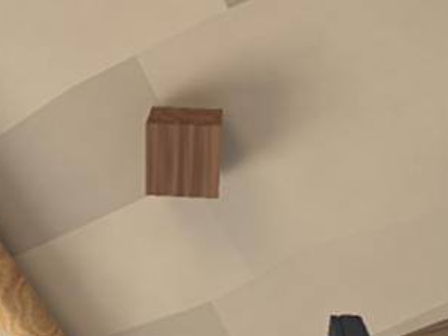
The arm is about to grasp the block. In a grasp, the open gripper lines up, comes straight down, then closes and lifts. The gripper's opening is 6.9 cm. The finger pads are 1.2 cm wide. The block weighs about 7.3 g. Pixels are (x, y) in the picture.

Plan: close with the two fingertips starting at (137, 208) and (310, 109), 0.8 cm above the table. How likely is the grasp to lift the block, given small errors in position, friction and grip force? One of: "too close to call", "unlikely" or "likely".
too close to call
